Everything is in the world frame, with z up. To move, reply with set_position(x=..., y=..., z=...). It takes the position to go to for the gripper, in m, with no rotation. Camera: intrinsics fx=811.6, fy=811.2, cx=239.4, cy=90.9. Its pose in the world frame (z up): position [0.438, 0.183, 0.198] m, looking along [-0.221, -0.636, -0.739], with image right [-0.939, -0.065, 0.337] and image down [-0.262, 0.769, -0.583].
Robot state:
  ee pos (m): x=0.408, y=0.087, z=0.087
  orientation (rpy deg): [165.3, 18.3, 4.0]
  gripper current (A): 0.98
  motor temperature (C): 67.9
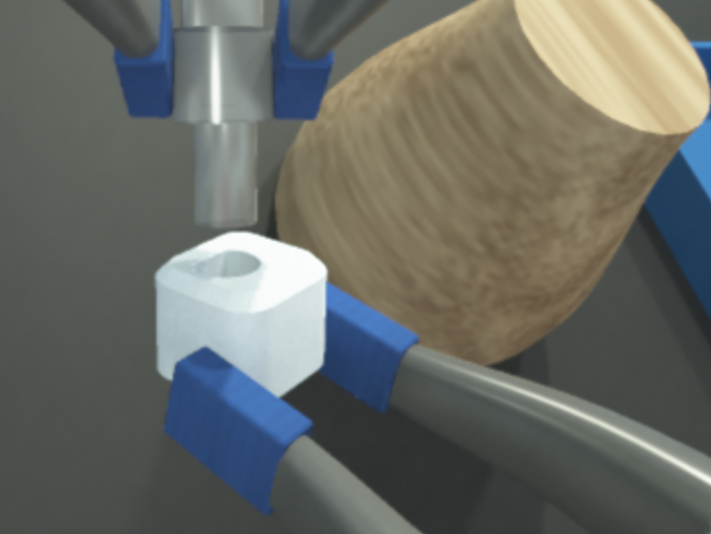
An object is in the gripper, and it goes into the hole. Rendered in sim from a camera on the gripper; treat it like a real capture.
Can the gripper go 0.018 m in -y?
set_position(x=0.408, y=0.069, z=0.087)
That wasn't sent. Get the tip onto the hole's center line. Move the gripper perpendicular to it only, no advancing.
set_position(x=0.408, y=0.087, z=0.087)
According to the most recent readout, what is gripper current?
0.98 A
